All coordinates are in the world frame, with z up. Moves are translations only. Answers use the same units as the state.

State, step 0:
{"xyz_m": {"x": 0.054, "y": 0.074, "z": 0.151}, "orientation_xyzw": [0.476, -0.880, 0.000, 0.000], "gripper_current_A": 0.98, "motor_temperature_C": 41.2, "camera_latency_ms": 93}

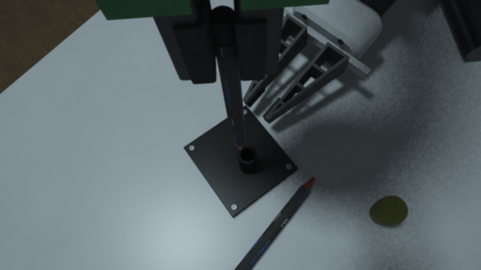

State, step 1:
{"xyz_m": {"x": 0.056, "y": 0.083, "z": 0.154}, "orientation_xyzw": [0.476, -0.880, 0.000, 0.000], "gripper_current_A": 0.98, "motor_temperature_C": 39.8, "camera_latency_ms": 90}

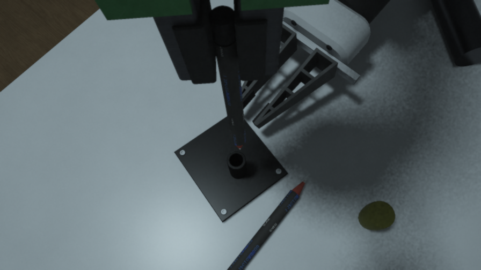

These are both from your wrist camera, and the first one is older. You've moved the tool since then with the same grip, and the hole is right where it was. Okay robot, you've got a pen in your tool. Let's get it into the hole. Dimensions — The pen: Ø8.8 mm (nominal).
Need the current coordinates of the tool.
{"x": 0.056, "y": 0.083, "z": 0.154}

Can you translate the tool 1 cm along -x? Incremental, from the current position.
{"x": -0.010, "y": 0.000, "z": 0.000}
